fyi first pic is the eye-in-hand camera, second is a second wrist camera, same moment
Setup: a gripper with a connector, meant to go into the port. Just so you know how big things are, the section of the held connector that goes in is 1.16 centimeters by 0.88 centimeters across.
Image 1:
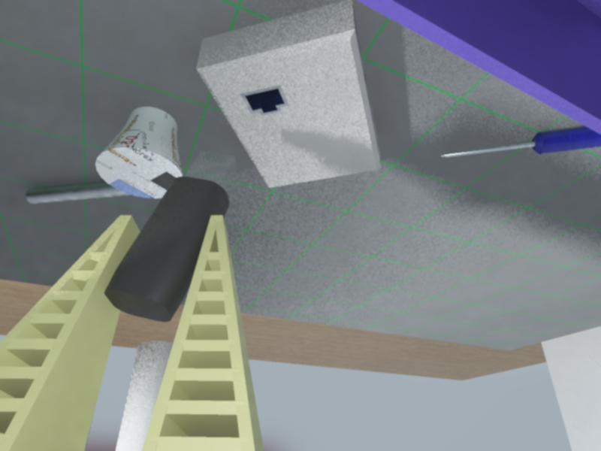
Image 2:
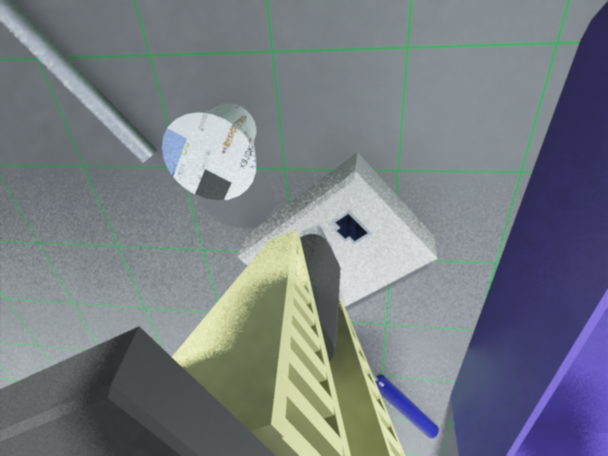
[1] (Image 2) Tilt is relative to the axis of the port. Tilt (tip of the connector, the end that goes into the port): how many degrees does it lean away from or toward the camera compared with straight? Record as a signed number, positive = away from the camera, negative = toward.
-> 16°

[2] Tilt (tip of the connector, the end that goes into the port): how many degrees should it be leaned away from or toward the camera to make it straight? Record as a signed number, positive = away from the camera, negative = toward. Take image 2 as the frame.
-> -16°

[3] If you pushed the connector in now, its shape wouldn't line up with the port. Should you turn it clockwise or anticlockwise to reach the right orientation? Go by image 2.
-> Turn it anticlockwise.

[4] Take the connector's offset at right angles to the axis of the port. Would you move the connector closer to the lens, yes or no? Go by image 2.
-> No

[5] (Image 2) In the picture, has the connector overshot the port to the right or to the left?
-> It has overshot to the left.
